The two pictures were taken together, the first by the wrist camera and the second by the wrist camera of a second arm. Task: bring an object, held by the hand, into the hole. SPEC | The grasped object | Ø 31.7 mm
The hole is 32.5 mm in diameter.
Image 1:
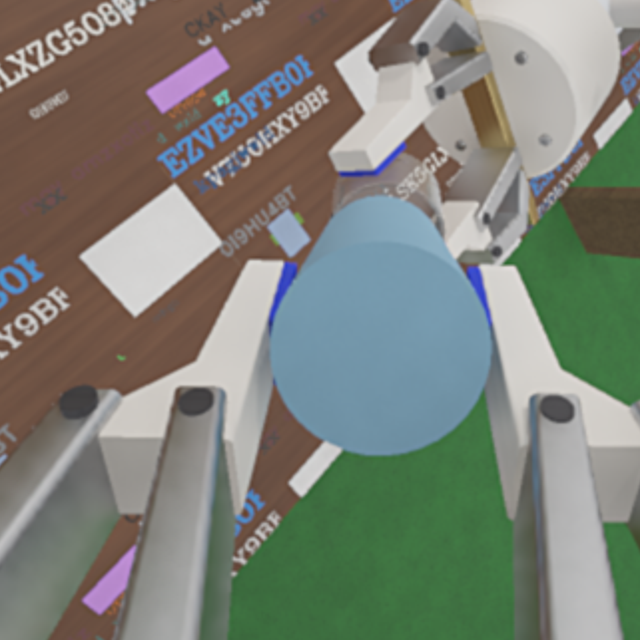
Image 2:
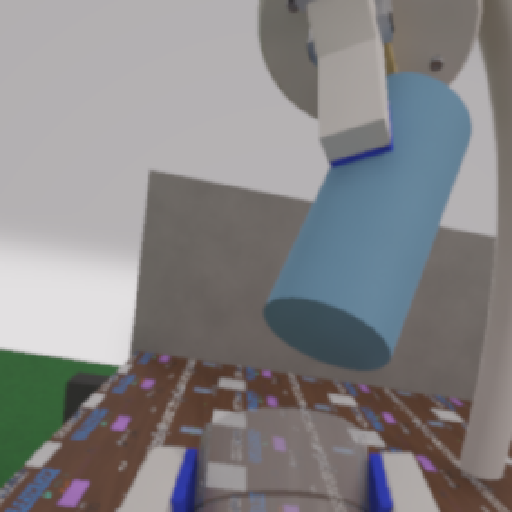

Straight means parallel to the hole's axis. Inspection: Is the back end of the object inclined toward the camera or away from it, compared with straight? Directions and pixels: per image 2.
The back end is inclined 8° toward the camera.

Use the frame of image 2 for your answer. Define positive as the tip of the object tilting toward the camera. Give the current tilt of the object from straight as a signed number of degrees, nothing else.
-8

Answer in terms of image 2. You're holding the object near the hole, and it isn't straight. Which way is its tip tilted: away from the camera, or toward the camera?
away

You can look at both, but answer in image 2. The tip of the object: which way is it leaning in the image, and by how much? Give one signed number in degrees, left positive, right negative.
21°

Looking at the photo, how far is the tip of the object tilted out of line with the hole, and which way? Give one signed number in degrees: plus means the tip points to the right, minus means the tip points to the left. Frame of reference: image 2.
-21°

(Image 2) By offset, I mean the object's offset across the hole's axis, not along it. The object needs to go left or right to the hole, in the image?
Left

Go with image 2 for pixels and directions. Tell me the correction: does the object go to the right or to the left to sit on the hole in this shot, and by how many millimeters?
To the left, 9.0 millimeters

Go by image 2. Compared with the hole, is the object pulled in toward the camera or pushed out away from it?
Pulled in

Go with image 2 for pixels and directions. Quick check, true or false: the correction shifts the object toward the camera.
False

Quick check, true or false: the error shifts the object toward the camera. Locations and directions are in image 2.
True
